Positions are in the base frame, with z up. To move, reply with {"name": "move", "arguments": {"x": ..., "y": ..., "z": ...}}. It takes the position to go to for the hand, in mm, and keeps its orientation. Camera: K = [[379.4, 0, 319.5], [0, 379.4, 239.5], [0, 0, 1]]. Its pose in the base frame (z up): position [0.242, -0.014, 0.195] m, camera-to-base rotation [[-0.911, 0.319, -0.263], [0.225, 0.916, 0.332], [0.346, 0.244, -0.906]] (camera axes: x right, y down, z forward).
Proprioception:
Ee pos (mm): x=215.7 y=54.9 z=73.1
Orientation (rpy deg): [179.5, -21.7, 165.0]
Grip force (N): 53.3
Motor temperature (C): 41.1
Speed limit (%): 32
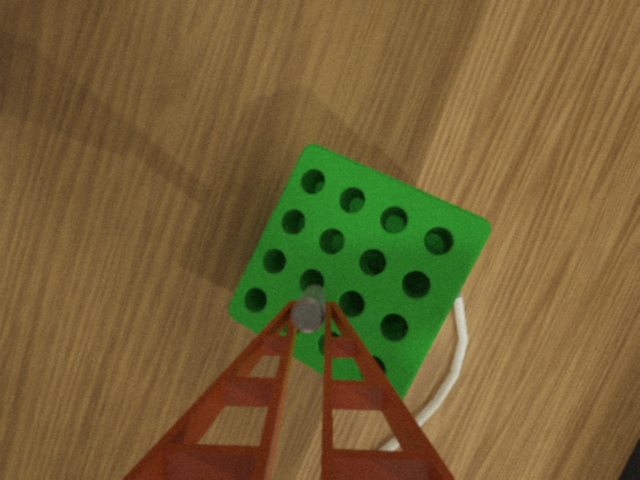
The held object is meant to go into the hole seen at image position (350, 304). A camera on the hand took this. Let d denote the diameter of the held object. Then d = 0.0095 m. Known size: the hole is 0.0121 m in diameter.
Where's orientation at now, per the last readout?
[179.5, -21.7, 165.0]
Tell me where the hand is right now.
x=215.7 y=54.9 z=73.1
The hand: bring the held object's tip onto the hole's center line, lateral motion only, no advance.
{"name": "move", "arguments": {"x": 204.7, "y": 60.2, "z": 83.0}}
